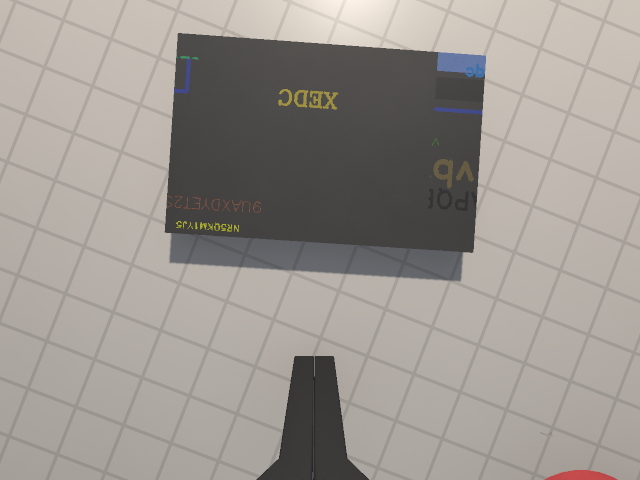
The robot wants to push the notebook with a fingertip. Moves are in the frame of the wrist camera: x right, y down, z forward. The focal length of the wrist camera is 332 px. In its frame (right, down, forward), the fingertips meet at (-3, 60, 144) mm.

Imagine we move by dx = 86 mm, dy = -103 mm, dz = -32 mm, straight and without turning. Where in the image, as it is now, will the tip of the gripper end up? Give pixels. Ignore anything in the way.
(565, 113)

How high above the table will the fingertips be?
39 mm

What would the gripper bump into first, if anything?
Nothing
